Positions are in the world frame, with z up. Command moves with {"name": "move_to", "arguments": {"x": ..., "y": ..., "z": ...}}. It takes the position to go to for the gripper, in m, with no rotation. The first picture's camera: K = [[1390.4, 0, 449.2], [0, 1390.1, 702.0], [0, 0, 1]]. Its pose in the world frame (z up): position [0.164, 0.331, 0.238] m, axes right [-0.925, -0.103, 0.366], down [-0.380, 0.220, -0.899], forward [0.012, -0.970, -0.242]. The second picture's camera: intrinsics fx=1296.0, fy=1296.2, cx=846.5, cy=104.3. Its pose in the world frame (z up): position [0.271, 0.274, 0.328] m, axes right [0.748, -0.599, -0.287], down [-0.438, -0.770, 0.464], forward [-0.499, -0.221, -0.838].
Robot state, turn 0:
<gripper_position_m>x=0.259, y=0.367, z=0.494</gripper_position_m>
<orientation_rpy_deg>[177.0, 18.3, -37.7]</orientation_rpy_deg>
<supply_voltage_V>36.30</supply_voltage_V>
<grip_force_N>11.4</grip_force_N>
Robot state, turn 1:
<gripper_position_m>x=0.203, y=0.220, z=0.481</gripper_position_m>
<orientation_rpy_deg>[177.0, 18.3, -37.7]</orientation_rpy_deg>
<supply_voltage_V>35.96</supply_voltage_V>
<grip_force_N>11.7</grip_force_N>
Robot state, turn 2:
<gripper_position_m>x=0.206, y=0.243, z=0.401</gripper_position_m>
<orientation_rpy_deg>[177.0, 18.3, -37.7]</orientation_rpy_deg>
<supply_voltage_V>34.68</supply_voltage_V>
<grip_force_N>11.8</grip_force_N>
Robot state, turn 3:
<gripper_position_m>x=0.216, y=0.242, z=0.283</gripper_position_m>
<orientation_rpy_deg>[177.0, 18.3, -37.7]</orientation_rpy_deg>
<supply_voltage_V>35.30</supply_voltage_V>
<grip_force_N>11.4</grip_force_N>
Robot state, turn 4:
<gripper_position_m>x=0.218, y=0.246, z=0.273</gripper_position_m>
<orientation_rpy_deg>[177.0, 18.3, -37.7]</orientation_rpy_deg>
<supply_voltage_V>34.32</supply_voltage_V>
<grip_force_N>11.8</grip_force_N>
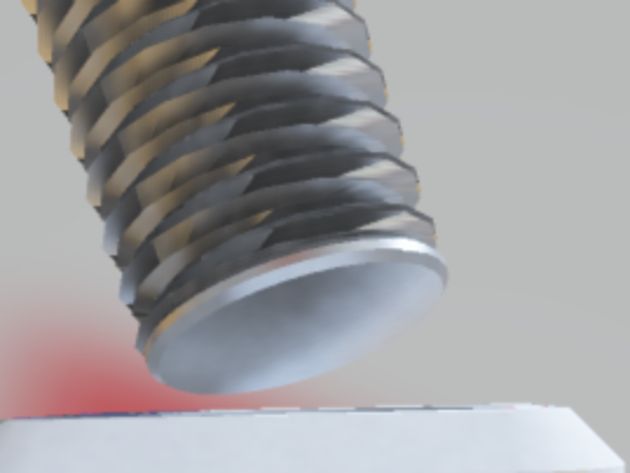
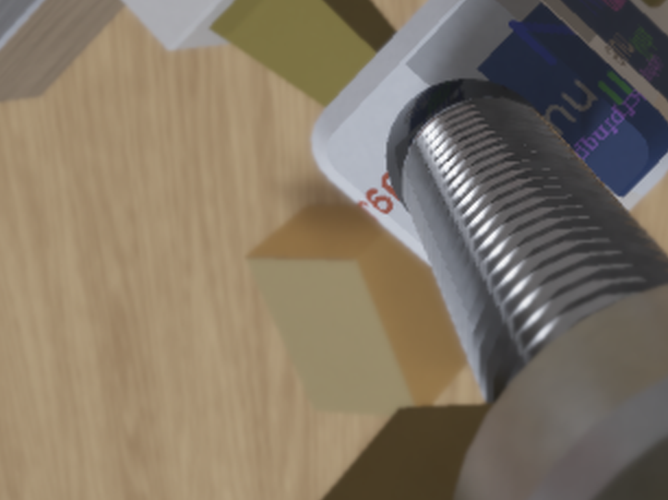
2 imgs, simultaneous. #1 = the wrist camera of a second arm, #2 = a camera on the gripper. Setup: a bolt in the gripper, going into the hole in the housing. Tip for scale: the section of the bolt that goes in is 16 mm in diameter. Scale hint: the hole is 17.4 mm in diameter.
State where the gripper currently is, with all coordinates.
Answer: x=0.218, y=0.246, z=0.273
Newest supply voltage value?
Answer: 34.32 V
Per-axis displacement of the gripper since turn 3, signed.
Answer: x=0.002, y=0.004, z=-0.010
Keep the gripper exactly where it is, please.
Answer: {"name": "move_to", "arguments": {"x": 0.218, "y": 0.246, "z": 0.273}}
